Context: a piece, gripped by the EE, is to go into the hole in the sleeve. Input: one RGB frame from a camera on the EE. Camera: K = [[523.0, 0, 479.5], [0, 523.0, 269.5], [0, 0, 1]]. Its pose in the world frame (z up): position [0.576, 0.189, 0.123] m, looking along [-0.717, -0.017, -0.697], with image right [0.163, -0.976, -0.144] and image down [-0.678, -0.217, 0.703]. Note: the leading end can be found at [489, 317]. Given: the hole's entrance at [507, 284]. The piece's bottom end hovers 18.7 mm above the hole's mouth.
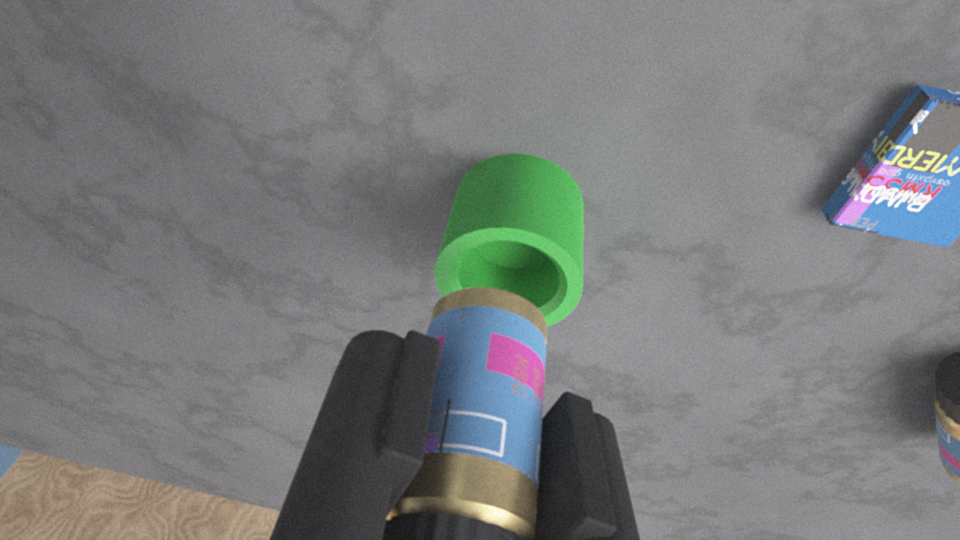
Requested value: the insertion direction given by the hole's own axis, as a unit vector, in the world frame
[0.00, 0.00, -1.00]

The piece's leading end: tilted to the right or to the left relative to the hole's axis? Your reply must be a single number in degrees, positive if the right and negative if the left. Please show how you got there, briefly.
Leading end at [489, 317]
30 mm back along its center line: [469, 450]
If it were straight, that would be at [467, 446]
The difference has a component of 2.8 px to the right
At about 5.57 px/mm, that's 2.8 / 5.57 = 0.5 mm
Its back end leans asin(0.5 / 30) = 1° that way, so its leading end points to the left
Answer: -1

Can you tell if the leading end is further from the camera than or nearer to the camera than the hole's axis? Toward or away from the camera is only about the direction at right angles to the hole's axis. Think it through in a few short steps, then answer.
Leading end at [489, 317], hole at [507, 284]
Gap along the axis ≈ 18.7 mm
Pushed straight in, it lands at [499, 258]
Its miss has a component of 24.4 px nearer to the camera
Scale that way ≈ 2.81 px/mm
Offset = 24.4 / 2.81 = 8.7 mm
Answer: Nearer

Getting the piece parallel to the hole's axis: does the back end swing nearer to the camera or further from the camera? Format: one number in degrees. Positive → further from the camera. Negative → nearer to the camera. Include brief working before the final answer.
If it were straight, the piece would be seen about 51° from end-on
It's seen about 54° from end-on
Its back end leans 54 - 51 = 3° further from the camera, so its leading end points nearer to the camera
Answer: -3

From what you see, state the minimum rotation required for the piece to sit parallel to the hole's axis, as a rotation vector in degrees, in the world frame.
[-1, 3, 0]

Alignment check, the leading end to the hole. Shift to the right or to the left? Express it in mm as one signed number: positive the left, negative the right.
-2.9

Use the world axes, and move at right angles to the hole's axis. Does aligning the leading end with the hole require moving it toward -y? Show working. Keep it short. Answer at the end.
Move to the right ≈ 2.9 mm, along [0.09, -1.00, 0.00]
Move further from the camera ≈ 8.7 mm, along [-1.00, -0.09, 0.00]
y: 2.9 × -1.0 + 8.7 × -0.09 = -3.7 mm
Answer: Yes

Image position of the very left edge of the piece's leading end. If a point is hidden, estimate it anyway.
[442, 310]

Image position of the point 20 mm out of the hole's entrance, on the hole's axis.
[497, 347]
